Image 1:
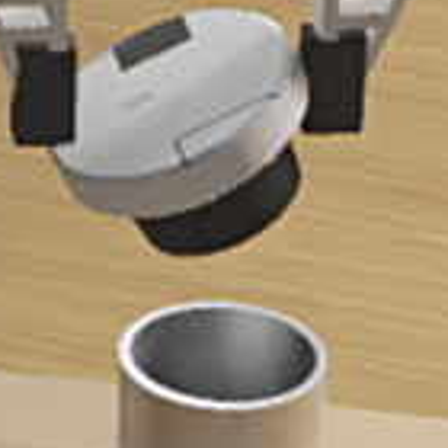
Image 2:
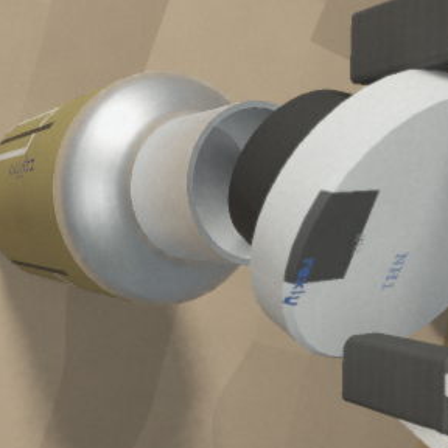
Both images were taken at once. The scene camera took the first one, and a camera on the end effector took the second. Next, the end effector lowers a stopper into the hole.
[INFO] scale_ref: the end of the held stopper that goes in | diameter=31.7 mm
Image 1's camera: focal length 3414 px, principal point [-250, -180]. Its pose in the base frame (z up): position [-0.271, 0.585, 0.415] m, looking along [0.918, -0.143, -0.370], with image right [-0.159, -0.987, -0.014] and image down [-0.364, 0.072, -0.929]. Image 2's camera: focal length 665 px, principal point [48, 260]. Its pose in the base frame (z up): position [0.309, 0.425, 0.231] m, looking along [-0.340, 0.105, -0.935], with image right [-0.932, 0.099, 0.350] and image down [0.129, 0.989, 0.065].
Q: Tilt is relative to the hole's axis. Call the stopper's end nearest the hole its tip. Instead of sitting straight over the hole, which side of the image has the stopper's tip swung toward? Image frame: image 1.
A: Right

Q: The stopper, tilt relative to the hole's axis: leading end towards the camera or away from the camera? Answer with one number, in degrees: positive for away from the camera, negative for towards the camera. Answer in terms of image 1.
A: 10

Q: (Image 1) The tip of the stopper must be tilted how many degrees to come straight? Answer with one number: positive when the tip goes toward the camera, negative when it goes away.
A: +10°

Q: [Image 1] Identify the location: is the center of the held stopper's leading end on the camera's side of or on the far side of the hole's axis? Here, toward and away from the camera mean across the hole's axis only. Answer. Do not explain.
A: Far side

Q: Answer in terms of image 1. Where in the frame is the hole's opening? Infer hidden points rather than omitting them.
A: [223, 353]

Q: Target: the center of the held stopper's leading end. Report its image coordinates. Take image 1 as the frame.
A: [221, 199]

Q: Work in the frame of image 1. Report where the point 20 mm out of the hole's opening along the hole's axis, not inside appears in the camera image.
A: [227, 250]

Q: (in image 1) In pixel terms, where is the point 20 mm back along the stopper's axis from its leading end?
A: [175, 110]

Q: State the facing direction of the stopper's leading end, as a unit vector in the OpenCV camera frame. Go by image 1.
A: [0.45, 0.79, 0.42]

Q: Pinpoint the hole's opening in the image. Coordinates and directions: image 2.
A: [258, 183]

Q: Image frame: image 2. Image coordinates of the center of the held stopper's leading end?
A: [299, 172]

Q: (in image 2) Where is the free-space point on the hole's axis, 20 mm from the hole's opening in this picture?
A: [328, 179]

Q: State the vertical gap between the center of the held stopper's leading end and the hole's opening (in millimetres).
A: 24.2 mm

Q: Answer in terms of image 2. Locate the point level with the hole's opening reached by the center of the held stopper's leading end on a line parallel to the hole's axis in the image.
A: [217, 179]

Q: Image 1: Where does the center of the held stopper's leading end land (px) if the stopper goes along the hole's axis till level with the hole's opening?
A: [216, 323]

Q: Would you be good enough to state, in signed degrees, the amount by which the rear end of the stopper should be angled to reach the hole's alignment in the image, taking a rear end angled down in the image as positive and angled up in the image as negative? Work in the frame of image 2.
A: -26°

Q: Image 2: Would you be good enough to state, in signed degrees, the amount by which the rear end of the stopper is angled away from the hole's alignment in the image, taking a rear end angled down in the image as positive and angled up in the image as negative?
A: +26°

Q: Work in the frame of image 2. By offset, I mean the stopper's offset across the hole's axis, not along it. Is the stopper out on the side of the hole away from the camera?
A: No
